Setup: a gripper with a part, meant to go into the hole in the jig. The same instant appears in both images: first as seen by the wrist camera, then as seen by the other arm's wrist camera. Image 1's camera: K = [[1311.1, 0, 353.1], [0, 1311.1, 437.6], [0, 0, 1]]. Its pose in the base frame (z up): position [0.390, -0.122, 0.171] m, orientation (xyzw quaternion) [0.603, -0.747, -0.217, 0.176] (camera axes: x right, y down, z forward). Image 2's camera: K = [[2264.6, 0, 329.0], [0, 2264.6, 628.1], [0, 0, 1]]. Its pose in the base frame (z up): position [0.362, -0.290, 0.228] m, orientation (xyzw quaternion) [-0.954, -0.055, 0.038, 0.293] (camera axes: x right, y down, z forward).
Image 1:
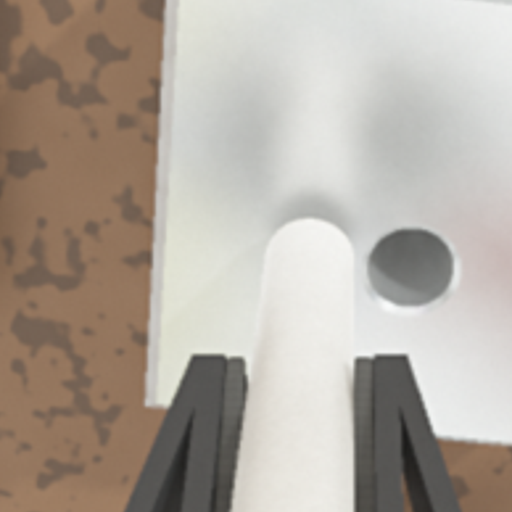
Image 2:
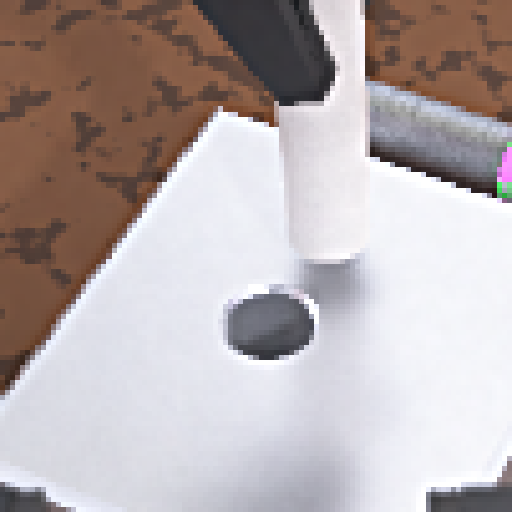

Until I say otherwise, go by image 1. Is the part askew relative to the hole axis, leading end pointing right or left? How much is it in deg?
0°

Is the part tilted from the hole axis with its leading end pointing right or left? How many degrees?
0°

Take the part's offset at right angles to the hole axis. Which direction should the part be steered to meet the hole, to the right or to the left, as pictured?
It should be steered to the right.

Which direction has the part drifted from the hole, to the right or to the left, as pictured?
It has drifted to the left.

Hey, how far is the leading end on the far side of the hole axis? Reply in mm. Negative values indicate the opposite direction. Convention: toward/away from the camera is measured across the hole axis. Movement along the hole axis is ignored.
-4

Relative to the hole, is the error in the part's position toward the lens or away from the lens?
Toward the lens
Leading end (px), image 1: [309, 260]
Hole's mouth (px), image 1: [410, 271]
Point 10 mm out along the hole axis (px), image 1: [414, 309]
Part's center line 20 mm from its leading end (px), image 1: [304, 344]
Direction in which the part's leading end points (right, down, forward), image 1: [0.00, -0.54, 0.84]
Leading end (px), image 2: [328, 230]
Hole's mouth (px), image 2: [269, 321]
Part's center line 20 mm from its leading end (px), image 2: [321, 102]
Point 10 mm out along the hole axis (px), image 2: [263, 261]
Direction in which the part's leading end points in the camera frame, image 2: [0.04, 0.56, 0.83]
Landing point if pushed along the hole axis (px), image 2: [330, 257]
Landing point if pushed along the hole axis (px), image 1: [310, 244]
